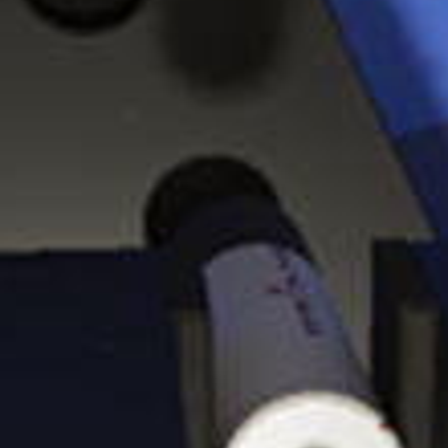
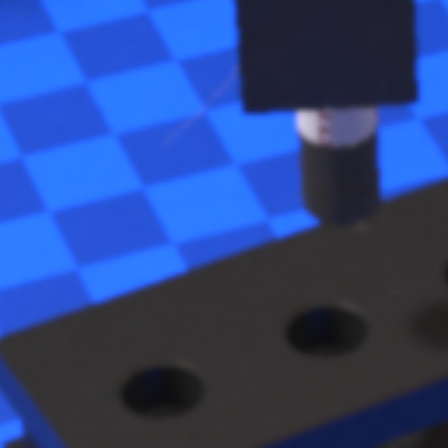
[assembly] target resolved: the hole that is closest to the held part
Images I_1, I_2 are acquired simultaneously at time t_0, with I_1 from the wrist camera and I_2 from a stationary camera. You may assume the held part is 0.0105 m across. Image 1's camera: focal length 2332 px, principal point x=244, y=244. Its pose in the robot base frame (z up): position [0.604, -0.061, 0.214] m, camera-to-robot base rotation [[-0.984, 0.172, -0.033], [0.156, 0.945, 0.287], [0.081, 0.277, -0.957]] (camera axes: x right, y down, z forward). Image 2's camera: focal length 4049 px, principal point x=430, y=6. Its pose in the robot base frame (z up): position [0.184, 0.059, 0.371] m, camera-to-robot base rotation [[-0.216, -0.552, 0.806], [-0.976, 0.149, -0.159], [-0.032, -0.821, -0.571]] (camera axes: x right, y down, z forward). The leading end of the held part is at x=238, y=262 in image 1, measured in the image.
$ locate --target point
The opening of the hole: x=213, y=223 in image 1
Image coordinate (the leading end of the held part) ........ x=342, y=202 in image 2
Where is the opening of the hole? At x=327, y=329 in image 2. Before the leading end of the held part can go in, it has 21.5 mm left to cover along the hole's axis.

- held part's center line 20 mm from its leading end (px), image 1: x=267, y=347
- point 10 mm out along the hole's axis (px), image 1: x=221, y=256
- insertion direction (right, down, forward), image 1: [-0.08, -0.28, 0.96]
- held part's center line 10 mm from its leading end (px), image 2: x=338, y=142
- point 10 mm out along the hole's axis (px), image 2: x=323, y=270
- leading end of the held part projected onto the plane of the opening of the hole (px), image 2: x=349, y=329
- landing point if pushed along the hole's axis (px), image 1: x=218, y=189

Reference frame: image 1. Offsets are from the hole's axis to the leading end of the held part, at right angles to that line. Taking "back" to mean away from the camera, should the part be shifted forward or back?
back

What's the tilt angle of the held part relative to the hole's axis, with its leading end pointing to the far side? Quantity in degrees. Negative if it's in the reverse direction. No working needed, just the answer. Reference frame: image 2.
1
